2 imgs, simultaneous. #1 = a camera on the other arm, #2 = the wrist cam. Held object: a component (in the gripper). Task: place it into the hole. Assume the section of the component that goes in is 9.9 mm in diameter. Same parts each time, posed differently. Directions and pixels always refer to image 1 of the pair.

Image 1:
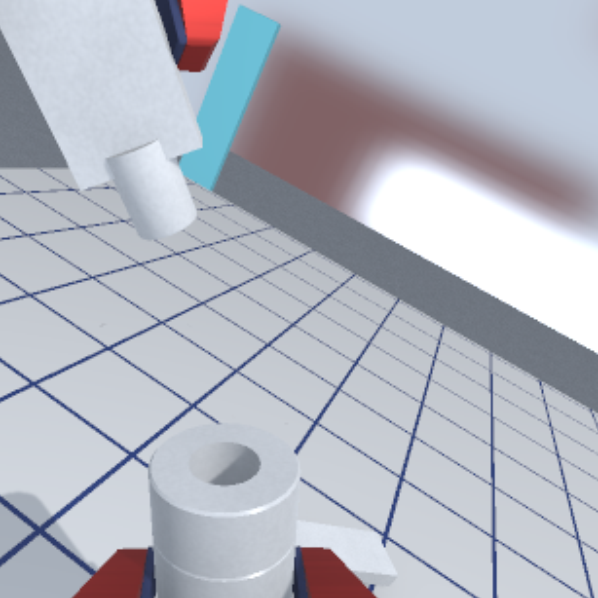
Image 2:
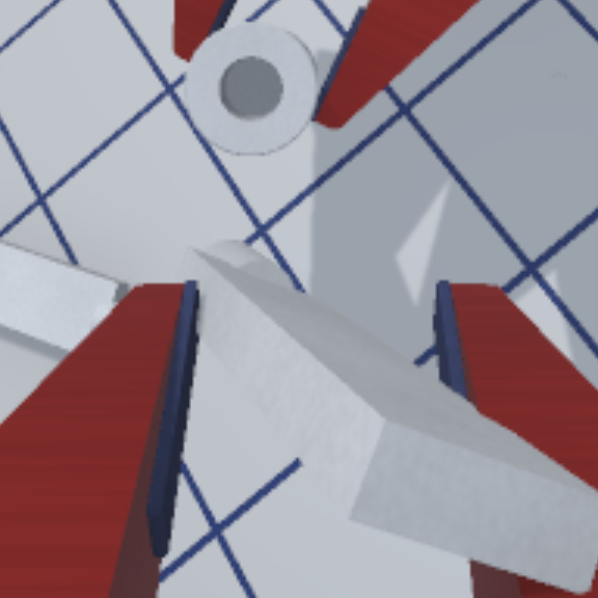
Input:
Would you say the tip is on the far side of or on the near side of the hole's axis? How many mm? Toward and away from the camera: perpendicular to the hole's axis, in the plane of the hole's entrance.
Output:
far side, 21.2 mm

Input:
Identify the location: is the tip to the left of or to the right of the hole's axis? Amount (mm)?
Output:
left, 7.7 mm

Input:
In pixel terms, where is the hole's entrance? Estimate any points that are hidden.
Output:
x=224, y=462

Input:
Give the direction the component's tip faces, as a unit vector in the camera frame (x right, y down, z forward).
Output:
[0.32, 0.78, 0.54]

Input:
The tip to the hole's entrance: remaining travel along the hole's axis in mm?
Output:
29.8 mm

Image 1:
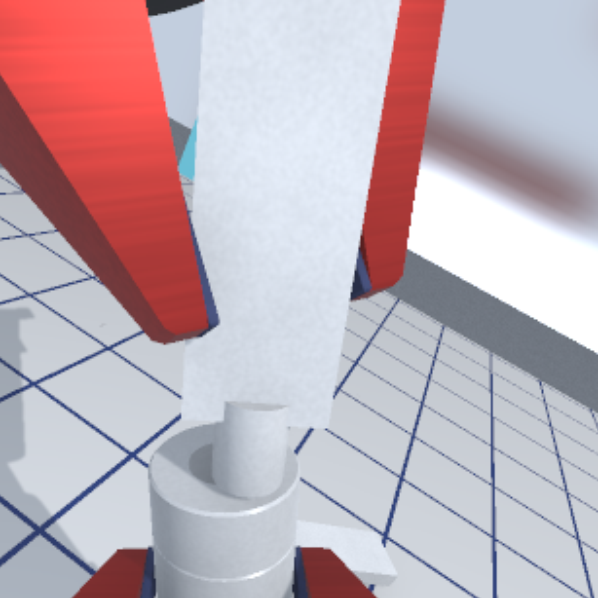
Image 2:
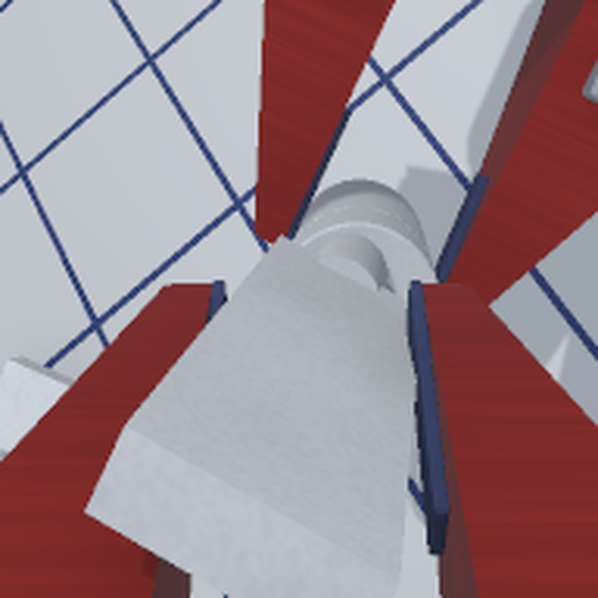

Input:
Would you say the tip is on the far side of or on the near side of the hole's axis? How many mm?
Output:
near side, 3.9 mm

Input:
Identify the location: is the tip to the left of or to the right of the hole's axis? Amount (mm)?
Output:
right, 3.1 mm

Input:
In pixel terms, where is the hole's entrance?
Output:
x=224, y=462

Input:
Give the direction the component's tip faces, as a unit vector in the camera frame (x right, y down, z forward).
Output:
[-0.08, 0.92, 0.37]

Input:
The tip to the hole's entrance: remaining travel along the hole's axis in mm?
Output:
0.6 mm
